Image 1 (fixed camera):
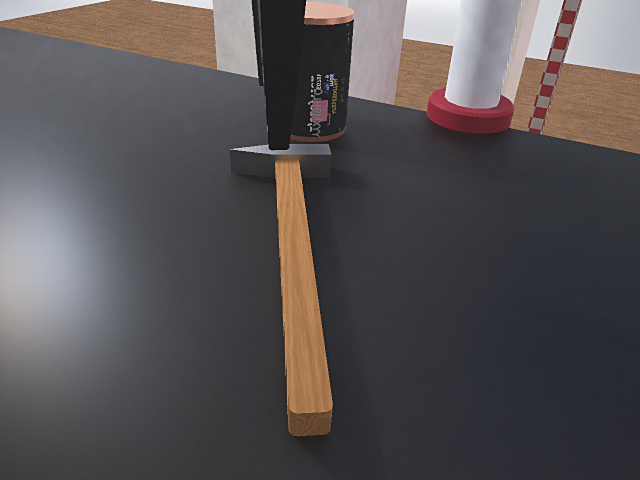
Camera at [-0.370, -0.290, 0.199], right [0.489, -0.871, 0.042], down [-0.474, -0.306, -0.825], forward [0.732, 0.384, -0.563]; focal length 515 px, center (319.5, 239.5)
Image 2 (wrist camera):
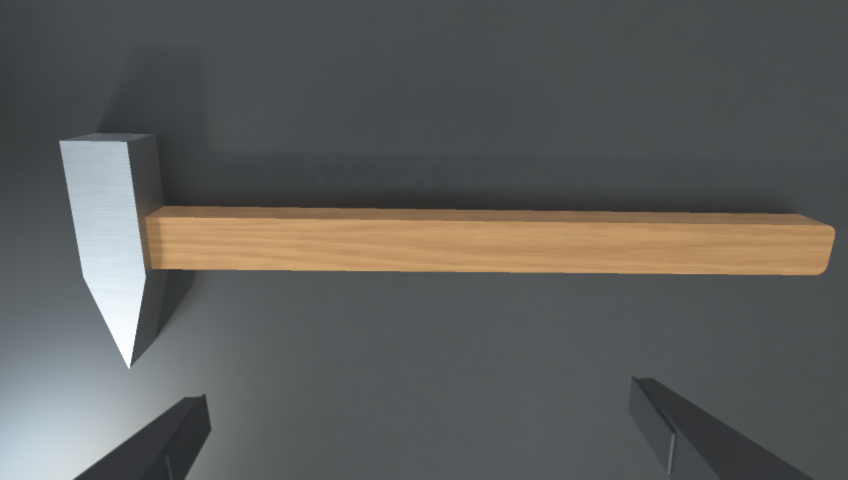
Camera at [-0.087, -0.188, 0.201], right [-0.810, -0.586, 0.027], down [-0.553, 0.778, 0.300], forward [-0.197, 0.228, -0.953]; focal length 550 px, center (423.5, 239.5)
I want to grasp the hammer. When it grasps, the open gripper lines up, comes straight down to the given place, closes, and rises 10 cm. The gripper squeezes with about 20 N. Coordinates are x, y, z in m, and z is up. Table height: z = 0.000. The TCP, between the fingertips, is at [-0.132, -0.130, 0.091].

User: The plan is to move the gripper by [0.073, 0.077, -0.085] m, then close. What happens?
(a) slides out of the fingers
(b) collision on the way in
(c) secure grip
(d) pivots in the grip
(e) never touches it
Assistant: c

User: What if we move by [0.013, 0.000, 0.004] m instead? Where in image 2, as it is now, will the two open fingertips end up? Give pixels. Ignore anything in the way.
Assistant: [151, 395] and [595, 377]

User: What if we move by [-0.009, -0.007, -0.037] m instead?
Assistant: [292, 335] and [620, 322]
